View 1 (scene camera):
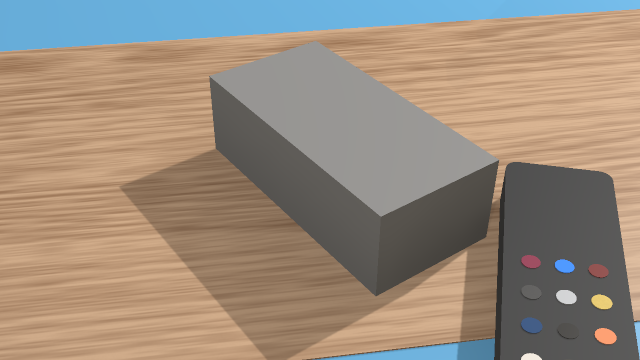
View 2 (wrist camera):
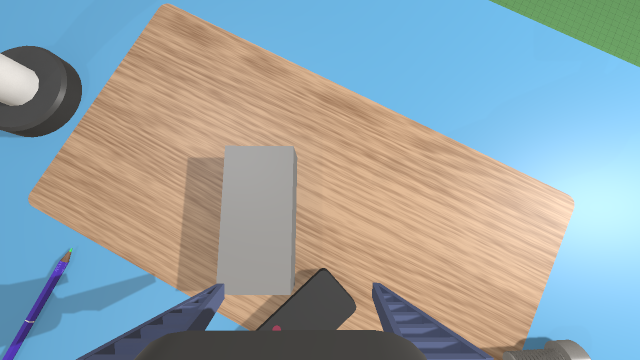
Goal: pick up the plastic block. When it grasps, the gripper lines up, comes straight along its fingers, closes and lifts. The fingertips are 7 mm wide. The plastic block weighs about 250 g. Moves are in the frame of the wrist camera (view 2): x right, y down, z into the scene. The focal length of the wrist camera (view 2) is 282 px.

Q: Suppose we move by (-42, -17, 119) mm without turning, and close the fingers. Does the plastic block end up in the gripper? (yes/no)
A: yes

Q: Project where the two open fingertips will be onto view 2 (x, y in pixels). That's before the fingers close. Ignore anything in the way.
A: (221, 217) and (298, 217)

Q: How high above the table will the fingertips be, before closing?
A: 25 mm
